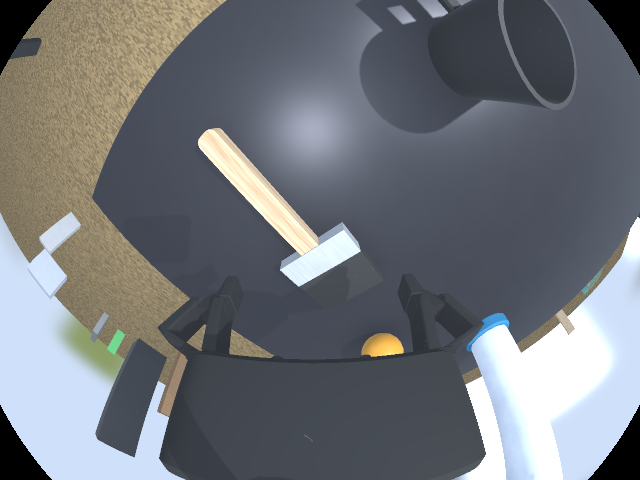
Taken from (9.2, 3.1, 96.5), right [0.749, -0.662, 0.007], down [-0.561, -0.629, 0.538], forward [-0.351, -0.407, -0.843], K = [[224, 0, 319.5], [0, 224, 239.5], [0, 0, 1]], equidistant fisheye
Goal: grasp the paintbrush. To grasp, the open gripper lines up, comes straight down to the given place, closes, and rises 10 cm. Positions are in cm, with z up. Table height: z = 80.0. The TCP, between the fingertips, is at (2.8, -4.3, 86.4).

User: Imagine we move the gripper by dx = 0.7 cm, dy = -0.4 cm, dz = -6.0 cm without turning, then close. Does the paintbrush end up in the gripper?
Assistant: Yes.

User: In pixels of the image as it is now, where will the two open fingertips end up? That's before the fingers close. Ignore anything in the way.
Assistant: (268, 235) and (388, 234)

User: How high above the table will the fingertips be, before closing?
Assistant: 0.5 cm

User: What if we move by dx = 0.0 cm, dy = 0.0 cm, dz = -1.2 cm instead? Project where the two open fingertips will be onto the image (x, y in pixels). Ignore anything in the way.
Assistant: (245, 273) and (394, 272)

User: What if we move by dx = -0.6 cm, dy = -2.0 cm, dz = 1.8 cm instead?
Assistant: (253, 326) and (412, 322)

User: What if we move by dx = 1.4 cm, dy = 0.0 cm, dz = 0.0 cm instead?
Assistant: (254, 275) and (418, 272)

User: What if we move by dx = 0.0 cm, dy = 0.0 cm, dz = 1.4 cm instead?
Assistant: (235, 301) and (405, 299)
